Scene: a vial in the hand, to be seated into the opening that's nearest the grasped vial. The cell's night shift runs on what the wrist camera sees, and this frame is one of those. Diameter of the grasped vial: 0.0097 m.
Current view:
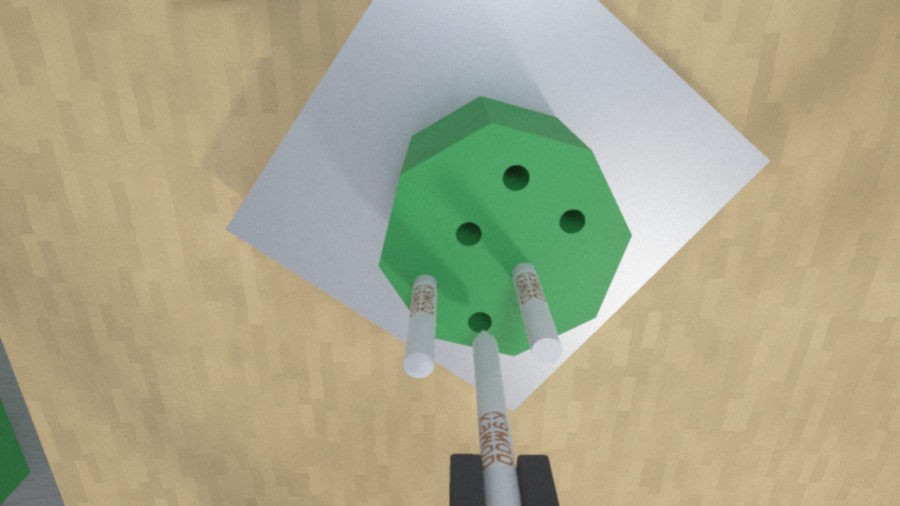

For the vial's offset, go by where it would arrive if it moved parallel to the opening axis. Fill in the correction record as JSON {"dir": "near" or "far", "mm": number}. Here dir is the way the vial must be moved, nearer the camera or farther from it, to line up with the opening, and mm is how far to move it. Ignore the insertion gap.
{"dir": "far", "mm": 2.0}
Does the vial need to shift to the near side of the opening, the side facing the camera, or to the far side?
far
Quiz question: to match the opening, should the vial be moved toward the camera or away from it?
Away from it
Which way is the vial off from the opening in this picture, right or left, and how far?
Right, 1.0 mm
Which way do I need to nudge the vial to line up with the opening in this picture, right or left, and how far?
Left, 1.0 mm
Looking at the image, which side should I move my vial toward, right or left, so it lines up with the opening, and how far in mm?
Left, 1.0 mm
